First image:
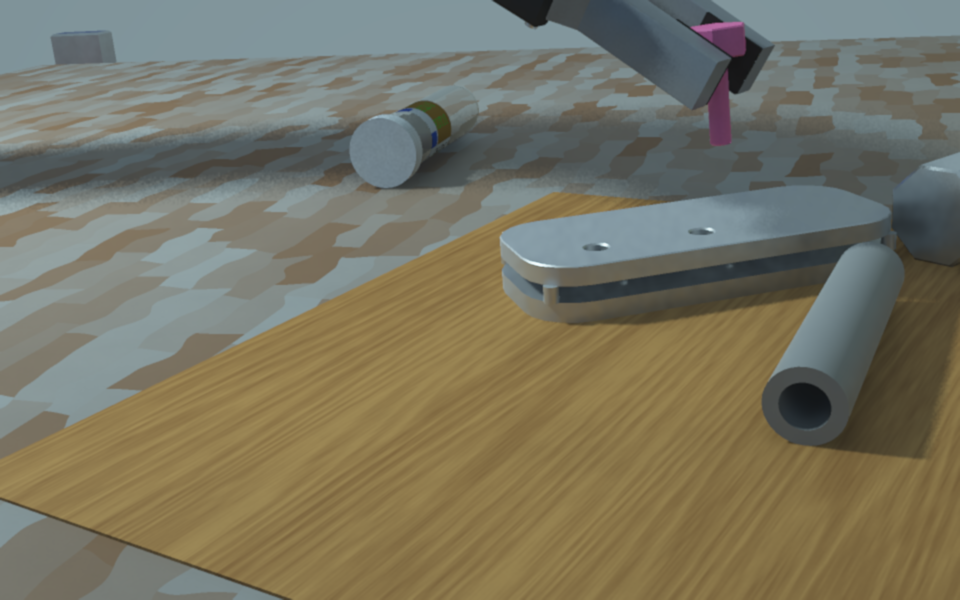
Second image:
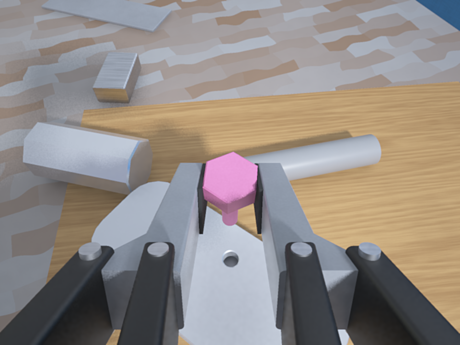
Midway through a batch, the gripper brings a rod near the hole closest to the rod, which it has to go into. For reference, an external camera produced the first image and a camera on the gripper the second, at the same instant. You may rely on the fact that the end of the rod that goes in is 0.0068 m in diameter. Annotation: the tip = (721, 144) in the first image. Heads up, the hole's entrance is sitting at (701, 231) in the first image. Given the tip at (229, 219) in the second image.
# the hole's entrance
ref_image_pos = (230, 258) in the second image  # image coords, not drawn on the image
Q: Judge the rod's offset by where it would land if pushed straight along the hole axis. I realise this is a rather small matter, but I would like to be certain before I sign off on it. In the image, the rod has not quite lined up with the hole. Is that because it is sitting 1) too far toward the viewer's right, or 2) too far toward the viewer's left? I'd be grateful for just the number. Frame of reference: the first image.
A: 1
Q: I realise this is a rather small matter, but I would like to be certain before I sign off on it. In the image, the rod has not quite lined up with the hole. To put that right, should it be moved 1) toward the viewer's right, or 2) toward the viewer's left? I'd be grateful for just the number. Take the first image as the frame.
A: 2
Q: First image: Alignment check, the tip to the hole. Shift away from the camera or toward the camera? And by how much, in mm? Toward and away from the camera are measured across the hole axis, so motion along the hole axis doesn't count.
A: away, 2.9 mm
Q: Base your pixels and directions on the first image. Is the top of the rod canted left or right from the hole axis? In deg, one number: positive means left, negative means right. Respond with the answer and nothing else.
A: 3
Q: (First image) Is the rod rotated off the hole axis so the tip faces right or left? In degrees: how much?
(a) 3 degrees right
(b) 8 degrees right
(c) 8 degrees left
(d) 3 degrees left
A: a
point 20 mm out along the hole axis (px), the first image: (701, 173)
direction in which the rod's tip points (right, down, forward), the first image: [0.12, 0.95, 0.30]
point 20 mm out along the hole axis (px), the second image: (230, 243)
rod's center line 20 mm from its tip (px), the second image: (230, 198)
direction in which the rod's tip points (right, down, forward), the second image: [-0.01, 0.54, 0.84]
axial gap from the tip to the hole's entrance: 30.1 mm
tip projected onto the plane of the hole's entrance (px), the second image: (230, 245)
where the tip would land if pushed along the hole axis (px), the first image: (720, 233)
